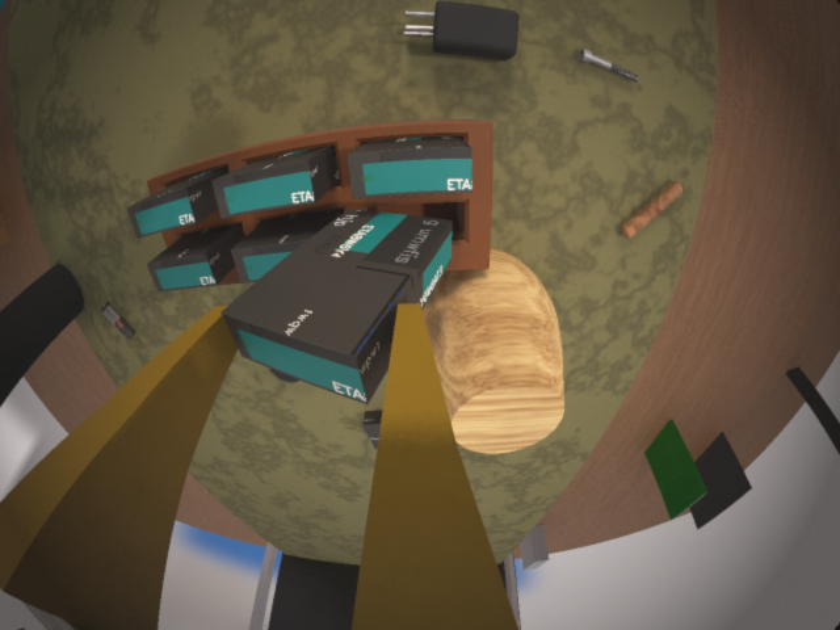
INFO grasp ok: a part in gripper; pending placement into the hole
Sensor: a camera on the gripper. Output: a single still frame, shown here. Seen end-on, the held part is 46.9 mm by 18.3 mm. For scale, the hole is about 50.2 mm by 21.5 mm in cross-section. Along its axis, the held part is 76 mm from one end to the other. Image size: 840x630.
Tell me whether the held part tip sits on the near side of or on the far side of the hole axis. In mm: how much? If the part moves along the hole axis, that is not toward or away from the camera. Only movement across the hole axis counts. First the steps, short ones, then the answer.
Tip at (398, 233), hole at (416, 224)
Gap along the axis ≈ 29.8 mm
Pushed straight in, it lands at (402, 212)
Its miss has a component of 10.0 px to the near side
Scale that way ≈ 1.83 px/mm
Offset = 10.0 / 1.83 = 5.5 mm
Answer: near side, 5.5 mm

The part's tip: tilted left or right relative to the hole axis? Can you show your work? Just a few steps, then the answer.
Tip at (398, 233)
50 mm back along its center line: (336, 300)
If it were straight, that would be at (388, 294)
The difference has a component of 53.6 px left
At about 3.24 px/mm, that's 53.6 / 3.24 = 16.5 mm
Its back end leans asin(16.5 / 50) = 19° that way, so its tip points right
Answer: right

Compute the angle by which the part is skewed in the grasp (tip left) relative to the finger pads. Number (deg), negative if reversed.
-20

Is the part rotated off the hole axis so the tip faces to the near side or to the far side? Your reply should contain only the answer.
near side

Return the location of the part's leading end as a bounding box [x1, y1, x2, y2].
[349, 209, 452, 260]

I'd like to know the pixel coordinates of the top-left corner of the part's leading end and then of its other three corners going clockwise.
(349, 209), (452, 220), (451, 260), (354, 245)

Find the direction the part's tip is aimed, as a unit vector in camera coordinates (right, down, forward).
[0.36, -0.60, 0.71]

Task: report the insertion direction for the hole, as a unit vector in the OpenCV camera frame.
[0.02, -0.57, 0.82]
